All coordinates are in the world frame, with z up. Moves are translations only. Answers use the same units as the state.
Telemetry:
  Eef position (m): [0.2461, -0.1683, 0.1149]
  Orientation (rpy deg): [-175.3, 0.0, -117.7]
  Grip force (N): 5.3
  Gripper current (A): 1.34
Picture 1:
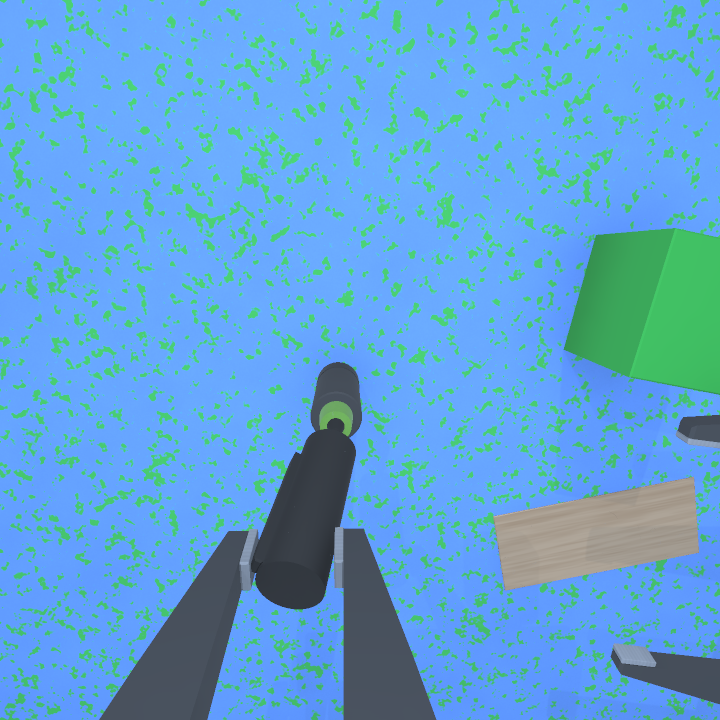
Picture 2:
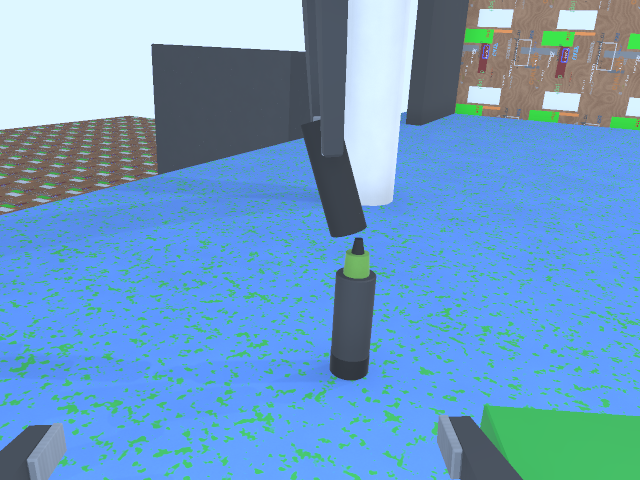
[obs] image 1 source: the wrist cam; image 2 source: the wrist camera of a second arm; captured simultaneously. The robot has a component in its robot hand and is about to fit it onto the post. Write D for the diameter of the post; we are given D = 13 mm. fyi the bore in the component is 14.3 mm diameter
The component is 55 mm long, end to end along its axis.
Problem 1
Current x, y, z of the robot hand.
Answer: [0.2461, -0.1683, 0.1149]
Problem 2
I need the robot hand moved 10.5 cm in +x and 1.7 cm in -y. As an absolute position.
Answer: [0.3511, -0.1853, 0.1149]
